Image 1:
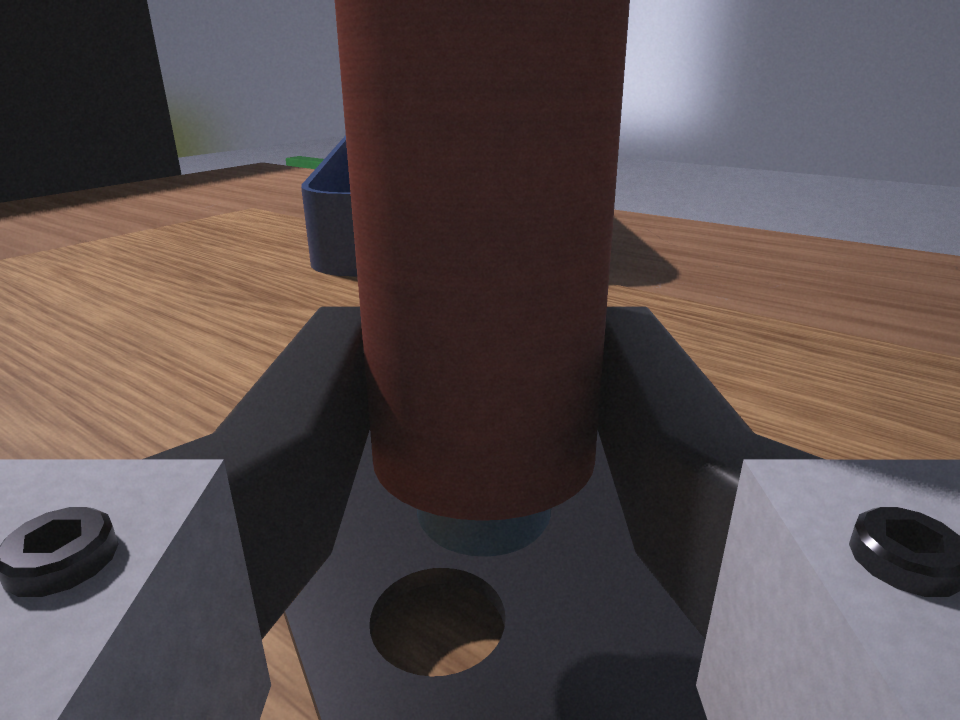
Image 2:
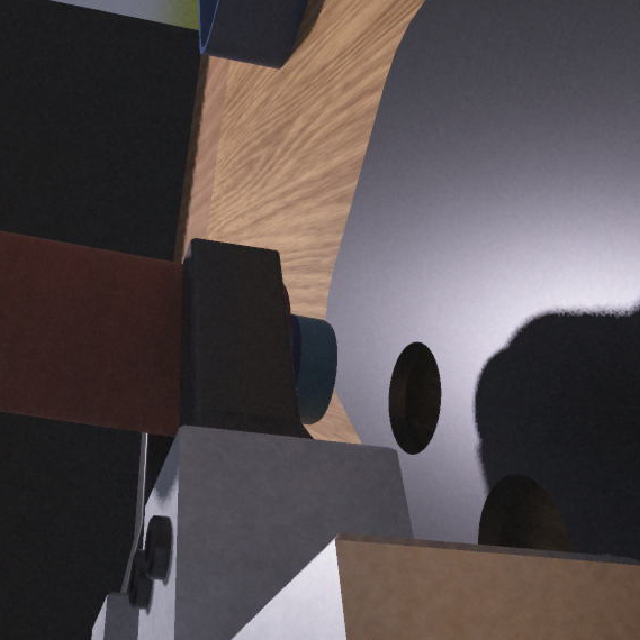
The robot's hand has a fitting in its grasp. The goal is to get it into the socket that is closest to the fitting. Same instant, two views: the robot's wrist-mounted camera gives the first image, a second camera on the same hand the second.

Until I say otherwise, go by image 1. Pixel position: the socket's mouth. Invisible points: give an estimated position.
(437, 616)

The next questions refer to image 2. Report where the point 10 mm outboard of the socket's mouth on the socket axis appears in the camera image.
(352, 389)

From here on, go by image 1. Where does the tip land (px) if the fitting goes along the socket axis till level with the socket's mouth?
(484, 625)

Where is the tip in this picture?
(484, 513)

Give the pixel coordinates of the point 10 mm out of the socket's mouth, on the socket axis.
(435, 556)

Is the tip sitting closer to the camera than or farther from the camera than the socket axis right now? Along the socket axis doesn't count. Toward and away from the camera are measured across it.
Closer

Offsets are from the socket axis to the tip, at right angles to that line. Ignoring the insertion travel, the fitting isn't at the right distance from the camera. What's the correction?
Move it farther from the camera.

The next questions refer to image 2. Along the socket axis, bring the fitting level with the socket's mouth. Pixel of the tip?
(431, 386)

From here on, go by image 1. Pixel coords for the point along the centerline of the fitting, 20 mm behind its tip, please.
(483, 351)

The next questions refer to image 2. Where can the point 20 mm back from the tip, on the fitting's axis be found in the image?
(184, 350)

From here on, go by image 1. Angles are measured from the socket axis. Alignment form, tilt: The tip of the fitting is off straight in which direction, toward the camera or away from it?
The tip is off straight by 2.6° toward the camera.

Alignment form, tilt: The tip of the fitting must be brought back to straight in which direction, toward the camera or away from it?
The tip must be brought back 2.6° away from the camera.

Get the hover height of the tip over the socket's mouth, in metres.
0.0177

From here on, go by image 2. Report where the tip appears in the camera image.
(319, 372)

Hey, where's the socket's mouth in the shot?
(413, 397)

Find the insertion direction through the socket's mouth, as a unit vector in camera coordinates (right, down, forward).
[0.97, 0.15, 0.17]

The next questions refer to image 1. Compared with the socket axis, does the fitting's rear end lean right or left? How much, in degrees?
0.1° left

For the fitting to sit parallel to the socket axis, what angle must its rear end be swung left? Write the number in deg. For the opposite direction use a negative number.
-0.1

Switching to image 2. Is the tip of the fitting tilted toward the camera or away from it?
toward

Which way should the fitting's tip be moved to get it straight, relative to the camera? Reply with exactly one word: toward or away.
away
